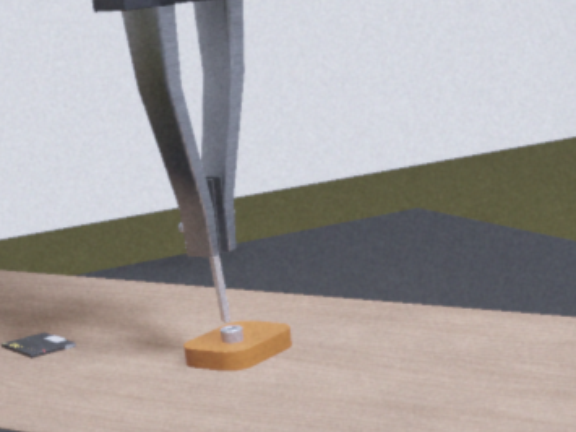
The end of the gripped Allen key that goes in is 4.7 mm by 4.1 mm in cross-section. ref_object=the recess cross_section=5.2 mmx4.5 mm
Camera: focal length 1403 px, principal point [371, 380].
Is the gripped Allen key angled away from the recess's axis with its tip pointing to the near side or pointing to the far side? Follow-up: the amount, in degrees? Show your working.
If it were straight, the gripped Allen key would be seen about 75° from end-on
It's seen about 71° from end-on
Its top leans 75 - 71 = 4° to the near side, so its tip points to the far side
Answer: Far side, 4 deg

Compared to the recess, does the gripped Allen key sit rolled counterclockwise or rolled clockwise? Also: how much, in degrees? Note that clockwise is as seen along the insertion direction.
Can't tell exactly from this view: probably between 43 deg clockwise and 29 deg counterclockwise. A closer look or another angle would help.

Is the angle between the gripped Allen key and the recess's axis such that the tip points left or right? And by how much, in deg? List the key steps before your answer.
Tip at [226, 320]
20 mm back along its center line: [218, 279]
If it were straight, that would be at [221, 277]
The difference has a component of 3.1 px left
At about 2.23 px/mm, that's 3.1 / 2.23 = 1.4 mm
Its top leans asin(1.4 / 20) = 4° that way, so its tip points right
Answer: Right, 4 deg
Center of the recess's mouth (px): [231, 328]
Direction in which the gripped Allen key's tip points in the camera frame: [0.13, 0.91, 0.38]
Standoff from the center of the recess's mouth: 3.3 mm
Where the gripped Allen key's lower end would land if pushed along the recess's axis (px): [226, 327]
